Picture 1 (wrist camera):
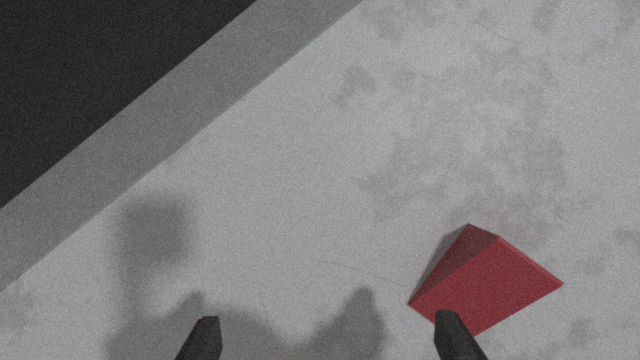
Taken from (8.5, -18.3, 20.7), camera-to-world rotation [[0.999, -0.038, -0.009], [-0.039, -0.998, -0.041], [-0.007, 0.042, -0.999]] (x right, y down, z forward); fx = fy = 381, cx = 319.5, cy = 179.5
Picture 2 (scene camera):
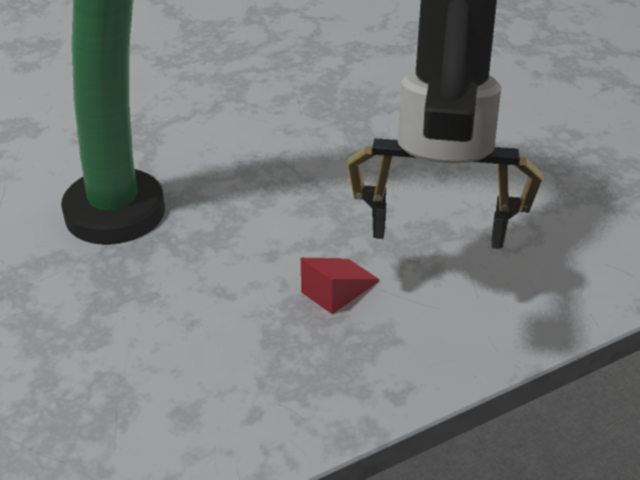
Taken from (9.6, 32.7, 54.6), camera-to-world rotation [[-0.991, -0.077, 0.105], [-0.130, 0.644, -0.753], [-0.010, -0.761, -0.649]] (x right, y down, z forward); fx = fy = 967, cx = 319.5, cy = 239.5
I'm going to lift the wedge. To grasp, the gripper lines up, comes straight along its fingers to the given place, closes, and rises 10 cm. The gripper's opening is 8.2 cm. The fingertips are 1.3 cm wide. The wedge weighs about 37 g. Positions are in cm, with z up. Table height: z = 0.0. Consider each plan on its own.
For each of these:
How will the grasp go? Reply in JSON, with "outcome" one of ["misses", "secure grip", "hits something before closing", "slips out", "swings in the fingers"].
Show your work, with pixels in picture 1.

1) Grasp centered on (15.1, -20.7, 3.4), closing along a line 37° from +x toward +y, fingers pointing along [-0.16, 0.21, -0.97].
Open fingertips: (399, 267) and (540, 153)
Their height above the table: 3.4 cm
Way in: clear.
Between the pads: nothing. They close 0.8 cm to the side of it.
Answer: {"outcome": "misses"}

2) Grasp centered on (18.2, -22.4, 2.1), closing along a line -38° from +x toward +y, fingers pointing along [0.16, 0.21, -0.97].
Open fingertips: (455, 193) and (590, 289)
Their height above the table: 2.1 cm
Way in: clear.
The fingers overlap it by 1.8 cm from their tips.
Width at the pads: 3.5 cm
Once gripped, the pads press on it head-on.
Weight: about 37 g
Center of mass: (482, 278)
The pads can hold that.
Answer: {"outcome": "secure grip"}
